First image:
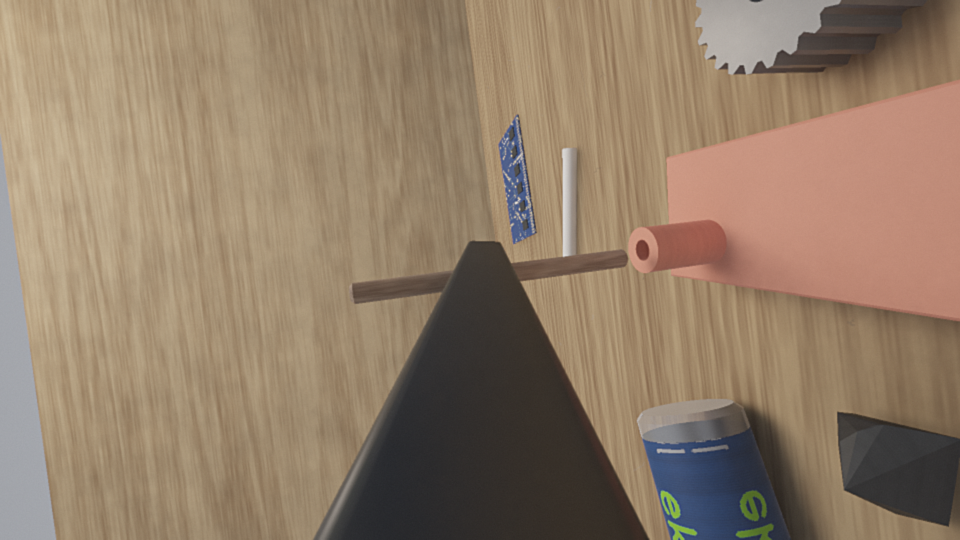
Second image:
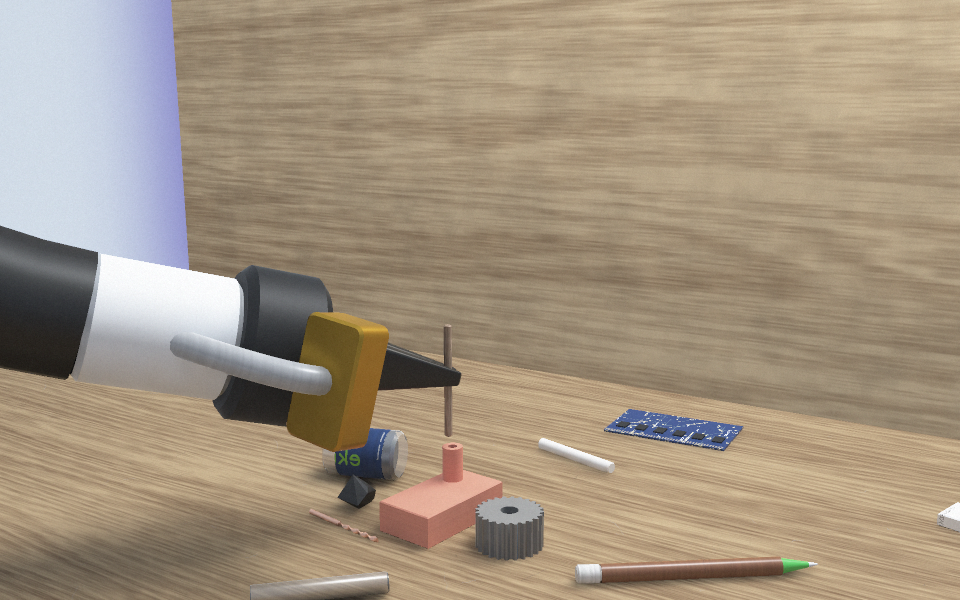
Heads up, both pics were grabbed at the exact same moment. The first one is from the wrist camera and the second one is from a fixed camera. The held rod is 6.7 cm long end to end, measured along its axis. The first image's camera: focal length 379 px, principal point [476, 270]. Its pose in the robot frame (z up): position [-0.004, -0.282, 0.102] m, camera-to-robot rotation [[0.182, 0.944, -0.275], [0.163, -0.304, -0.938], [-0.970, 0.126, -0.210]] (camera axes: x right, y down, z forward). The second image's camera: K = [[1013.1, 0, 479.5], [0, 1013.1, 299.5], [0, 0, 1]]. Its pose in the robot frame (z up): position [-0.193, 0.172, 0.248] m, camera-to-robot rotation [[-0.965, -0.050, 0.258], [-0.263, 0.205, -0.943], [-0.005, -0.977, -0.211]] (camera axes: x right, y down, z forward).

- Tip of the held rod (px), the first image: [624, 258]
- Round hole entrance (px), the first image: [642, 250]
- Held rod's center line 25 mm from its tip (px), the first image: [531, 270]
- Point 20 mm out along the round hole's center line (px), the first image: [572, 259]
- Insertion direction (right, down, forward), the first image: [0.97, -0.13, 0.21]
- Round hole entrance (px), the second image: [452, 446]
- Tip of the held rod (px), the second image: [448, 435]
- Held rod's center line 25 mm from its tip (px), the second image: [448, 394]
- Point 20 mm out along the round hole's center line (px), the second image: [452, 413]
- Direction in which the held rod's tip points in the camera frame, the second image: [0.00, 0.98, 0.21]
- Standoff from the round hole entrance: 6.7 mm
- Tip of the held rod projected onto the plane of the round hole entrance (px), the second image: [448, 446]
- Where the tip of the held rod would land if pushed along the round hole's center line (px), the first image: [647, 254]
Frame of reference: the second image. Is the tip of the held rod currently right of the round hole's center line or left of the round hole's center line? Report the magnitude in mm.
2.1 mm left
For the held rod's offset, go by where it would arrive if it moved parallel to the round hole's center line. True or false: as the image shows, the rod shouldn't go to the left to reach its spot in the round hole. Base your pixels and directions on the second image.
True
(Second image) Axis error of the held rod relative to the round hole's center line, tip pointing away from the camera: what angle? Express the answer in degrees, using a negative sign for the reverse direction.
0
